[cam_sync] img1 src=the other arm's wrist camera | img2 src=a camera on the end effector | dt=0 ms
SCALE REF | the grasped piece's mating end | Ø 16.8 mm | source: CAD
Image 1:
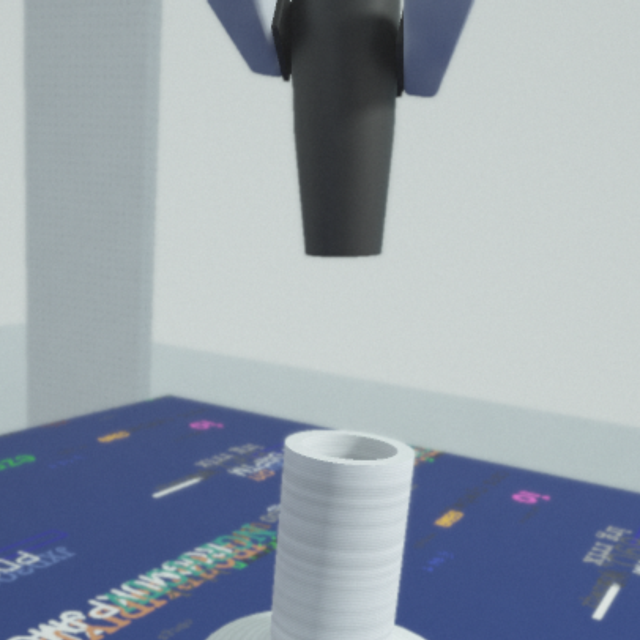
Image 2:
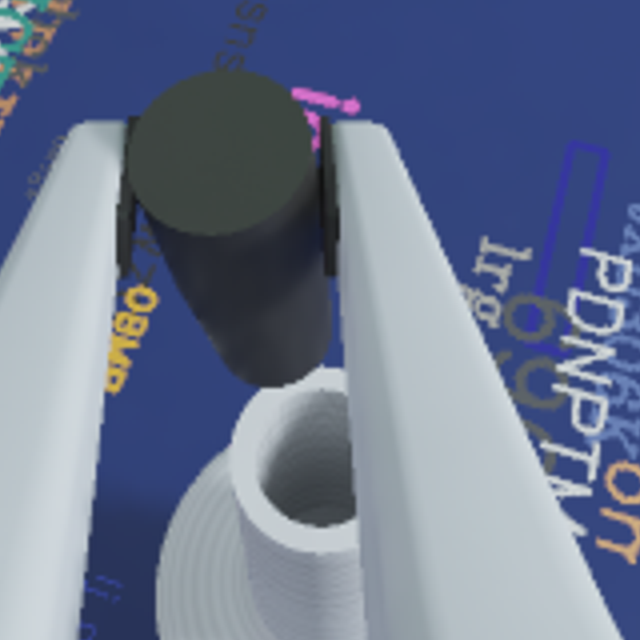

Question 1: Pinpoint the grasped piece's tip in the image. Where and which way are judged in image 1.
(343,254)
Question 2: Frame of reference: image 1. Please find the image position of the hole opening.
(349,446)
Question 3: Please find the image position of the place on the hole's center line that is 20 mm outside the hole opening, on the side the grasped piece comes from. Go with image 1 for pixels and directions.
(360,337)
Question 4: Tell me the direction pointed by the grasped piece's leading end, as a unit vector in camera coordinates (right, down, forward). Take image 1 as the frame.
[0.02, 0.95, 0.32]
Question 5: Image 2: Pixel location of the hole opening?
(321,455)
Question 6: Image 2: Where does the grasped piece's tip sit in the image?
(273,330)
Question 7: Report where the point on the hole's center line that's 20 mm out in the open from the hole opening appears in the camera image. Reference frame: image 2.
(316,385)
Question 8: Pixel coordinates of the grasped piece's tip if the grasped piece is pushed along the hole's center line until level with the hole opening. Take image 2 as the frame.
(287,457)
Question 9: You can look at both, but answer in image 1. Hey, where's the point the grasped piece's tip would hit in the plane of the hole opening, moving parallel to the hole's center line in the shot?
(325,443)
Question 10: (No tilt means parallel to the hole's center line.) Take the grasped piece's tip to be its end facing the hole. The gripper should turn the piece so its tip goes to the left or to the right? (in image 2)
So the tip goes to the left.
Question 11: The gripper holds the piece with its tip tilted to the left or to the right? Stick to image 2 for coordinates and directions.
The tip is tilted to the right.
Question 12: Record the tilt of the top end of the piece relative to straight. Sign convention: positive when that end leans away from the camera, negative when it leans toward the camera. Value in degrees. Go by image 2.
-2.0°
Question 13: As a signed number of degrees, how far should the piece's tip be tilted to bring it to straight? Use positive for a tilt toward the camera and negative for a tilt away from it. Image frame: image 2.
+2.0°
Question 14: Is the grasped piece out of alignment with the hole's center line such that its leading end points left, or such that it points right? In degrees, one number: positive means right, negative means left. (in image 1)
4.9
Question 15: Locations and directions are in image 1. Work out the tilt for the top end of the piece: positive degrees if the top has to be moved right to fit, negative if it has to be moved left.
+4.9°
